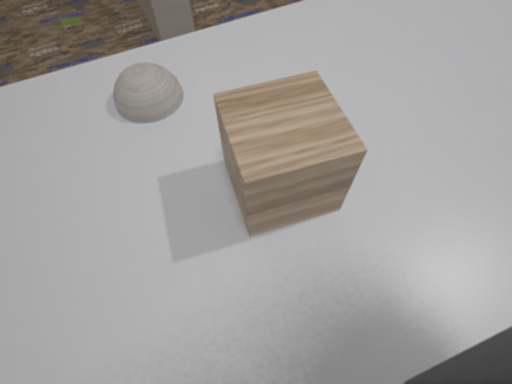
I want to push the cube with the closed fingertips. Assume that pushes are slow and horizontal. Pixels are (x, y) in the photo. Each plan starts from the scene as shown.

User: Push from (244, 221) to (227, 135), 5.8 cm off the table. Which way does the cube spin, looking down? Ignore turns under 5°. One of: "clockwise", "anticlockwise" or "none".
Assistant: clockwise

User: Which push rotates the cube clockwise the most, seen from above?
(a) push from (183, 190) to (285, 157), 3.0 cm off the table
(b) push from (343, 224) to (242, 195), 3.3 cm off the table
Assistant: (b)

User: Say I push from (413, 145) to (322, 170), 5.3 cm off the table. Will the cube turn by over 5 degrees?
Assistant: Yes.
